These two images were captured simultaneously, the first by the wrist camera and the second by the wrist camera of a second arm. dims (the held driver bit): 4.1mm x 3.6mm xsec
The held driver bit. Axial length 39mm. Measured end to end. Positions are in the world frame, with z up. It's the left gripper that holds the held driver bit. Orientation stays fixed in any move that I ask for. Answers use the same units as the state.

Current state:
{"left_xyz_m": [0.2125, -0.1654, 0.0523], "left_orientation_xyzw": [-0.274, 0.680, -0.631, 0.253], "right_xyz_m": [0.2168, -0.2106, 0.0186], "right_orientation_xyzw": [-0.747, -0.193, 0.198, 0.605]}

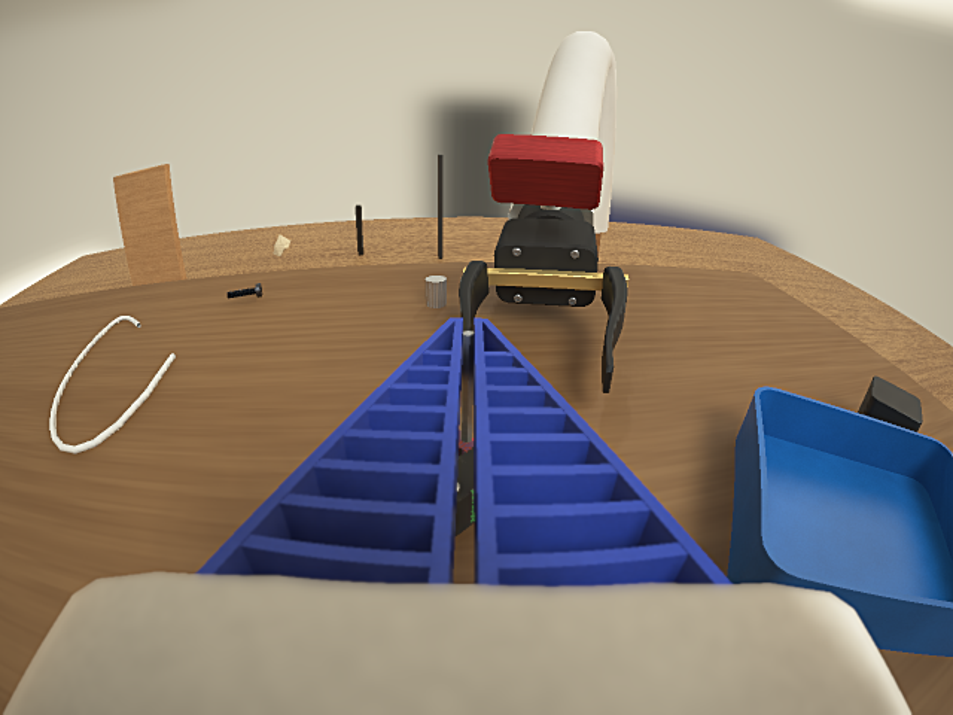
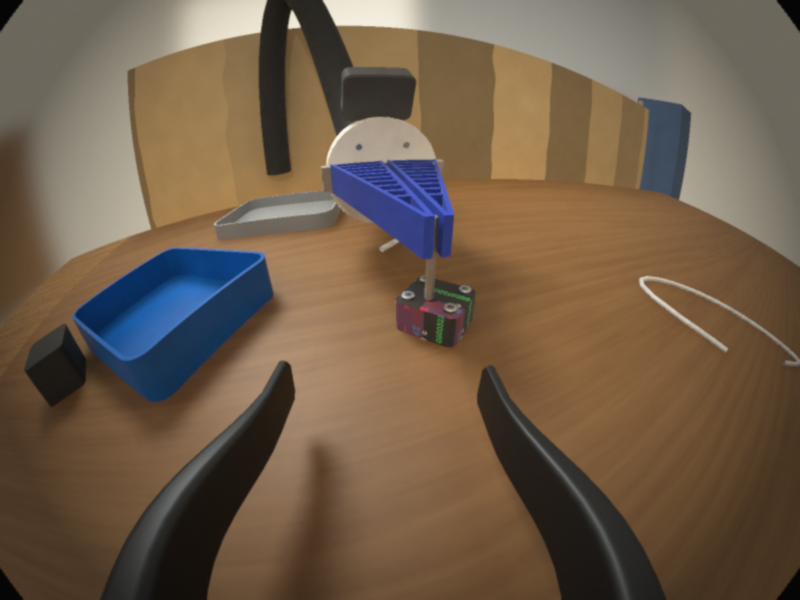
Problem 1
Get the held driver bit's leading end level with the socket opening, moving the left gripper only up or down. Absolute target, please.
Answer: [0.2125, -0.1654, 0.0493]
